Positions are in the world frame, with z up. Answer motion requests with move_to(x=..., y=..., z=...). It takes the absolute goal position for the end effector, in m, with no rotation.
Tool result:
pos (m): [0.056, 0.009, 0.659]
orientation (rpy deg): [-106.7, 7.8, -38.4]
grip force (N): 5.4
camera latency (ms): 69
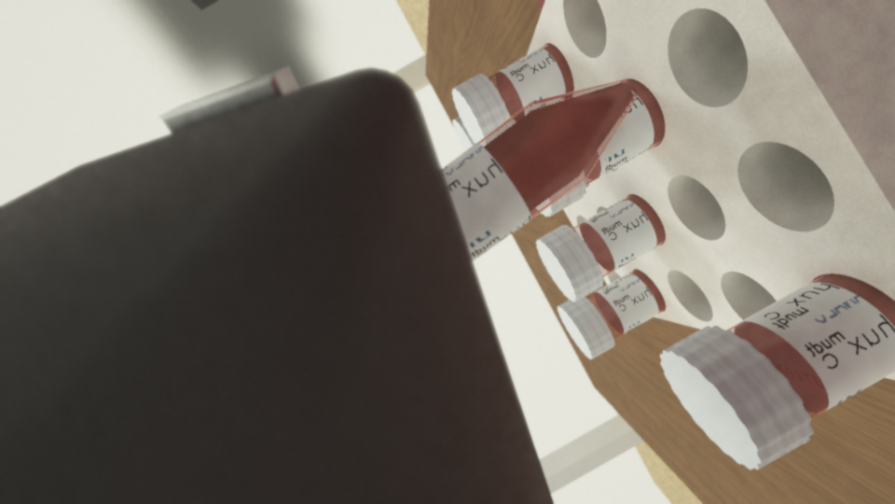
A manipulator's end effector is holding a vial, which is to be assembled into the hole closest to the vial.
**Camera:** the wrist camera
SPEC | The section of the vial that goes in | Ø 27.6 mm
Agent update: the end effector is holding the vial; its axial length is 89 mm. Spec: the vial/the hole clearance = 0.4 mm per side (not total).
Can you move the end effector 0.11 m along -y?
move_to(x=0.056, y=-0.101, z=0.659)
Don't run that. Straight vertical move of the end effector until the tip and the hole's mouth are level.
move_to(x=0.056, y=0.009, z=0.637)
